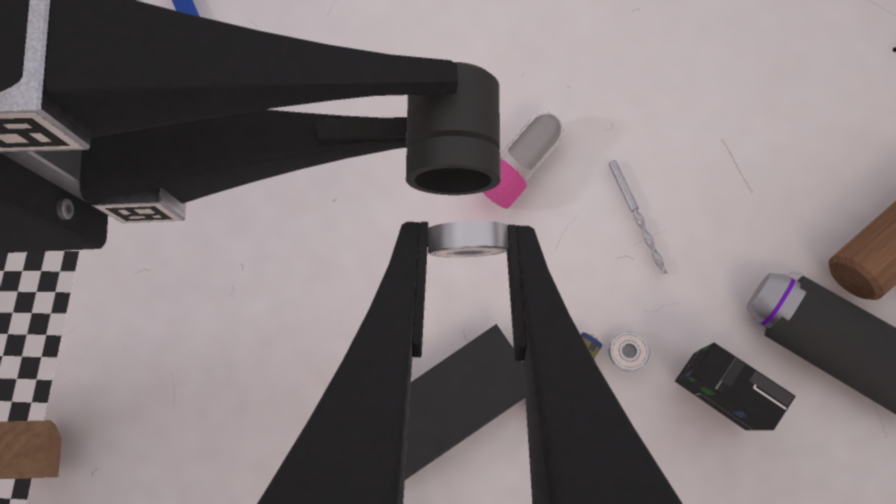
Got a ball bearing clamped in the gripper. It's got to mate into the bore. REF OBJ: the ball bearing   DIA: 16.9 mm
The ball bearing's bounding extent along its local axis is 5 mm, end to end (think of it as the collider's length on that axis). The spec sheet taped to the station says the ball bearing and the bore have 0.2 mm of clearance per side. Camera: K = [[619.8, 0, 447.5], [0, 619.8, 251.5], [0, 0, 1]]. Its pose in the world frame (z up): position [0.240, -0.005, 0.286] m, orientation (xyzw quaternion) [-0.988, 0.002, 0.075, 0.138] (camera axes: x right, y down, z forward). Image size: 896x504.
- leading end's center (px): (467, 228)
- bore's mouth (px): (453, 181)
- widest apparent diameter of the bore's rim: 77 px
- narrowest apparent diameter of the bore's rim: 25 px
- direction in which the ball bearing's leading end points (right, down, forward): [-0.04, -0.99, 0.13]
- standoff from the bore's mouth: 12.0 mm
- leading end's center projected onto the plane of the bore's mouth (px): (467, 173)
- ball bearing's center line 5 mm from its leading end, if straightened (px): (467, 251)
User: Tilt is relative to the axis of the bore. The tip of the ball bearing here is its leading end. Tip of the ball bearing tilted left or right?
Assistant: Left
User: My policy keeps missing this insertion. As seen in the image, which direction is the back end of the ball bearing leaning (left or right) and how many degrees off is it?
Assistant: Right, 3 degrees
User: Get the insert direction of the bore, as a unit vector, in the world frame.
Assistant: [0.00, 1.00, 0.06]
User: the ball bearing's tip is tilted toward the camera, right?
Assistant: yes
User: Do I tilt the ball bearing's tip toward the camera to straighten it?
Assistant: No.
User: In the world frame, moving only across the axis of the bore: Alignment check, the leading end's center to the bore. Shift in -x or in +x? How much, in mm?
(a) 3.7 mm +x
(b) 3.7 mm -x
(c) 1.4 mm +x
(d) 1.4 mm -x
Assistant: b
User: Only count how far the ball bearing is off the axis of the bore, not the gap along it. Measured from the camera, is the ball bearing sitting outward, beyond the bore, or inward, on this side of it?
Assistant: Inward
